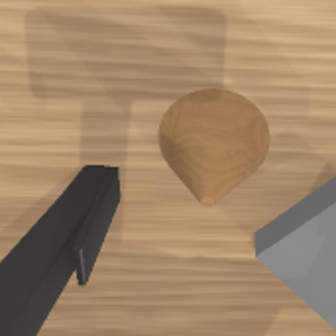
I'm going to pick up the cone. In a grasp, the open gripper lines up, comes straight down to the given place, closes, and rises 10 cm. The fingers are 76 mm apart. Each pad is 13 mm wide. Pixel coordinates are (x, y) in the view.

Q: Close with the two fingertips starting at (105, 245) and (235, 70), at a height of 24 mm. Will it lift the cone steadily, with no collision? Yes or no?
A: No
